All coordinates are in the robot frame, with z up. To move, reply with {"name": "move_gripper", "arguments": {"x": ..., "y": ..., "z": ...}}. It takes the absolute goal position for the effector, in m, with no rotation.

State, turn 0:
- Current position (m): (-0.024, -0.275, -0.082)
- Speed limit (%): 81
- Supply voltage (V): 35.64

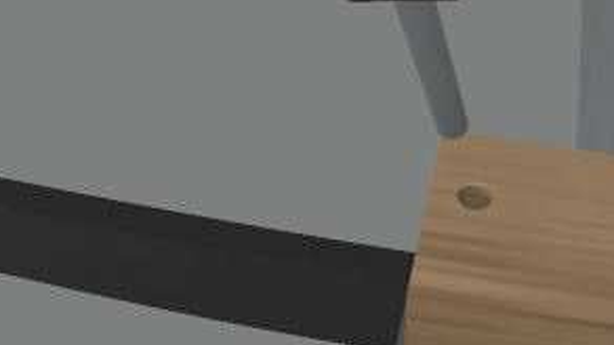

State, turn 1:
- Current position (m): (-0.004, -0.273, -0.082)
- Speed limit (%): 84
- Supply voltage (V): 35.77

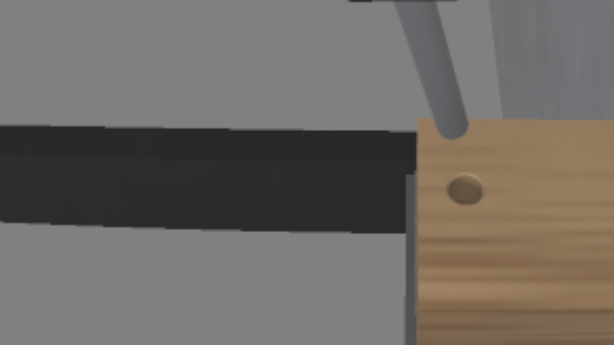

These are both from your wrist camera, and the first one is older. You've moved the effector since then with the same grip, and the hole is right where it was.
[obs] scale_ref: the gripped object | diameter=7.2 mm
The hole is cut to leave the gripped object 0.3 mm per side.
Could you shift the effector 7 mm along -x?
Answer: {"name": "move_gripper", "arguments": {"x": -0.011, "y": -0.273, "z": -0.082}}
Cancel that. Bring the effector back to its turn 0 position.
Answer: {"name": "move_gripper", "arguments": {"x": -0.024, "y": -0.275, "z": -0.082}}
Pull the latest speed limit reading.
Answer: 84%
